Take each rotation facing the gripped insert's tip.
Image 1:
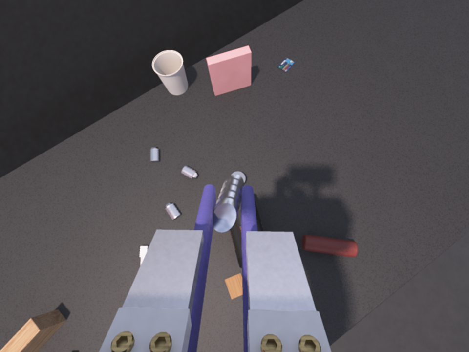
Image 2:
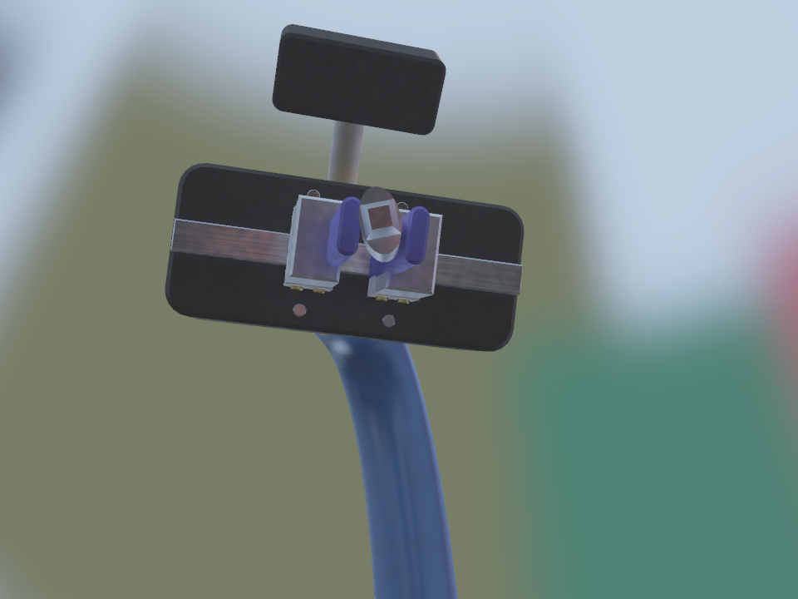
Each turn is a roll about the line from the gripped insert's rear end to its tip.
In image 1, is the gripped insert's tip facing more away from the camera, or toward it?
Away

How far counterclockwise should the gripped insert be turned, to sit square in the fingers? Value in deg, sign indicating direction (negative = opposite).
-18

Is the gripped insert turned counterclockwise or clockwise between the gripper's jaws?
Counterclockwise
